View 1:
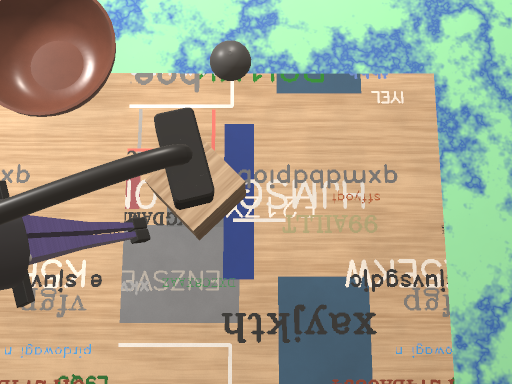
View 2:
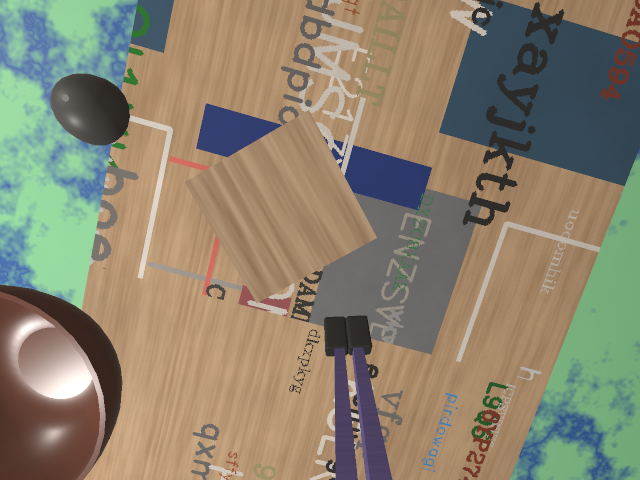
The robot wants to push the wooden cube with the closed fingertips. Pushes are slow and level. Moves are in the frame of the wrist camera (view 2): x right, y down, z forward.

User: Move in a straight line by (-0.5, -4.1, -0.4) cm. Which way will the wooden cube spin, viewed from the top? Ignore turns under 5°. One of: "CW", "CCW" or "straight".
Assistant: CCW

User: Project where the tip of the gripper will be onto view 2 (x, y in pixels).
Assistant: (335, 235)

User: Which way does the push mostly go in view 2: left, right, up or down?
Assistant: up

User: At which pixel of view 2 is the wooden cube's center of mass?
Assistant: (289, 210)

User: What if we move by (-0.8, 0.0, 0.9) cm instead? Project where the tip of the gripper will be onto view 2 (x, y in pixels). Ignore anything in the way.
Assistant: (328, 315)

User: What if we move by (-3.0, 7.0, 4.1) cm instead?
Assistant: (292, 409)
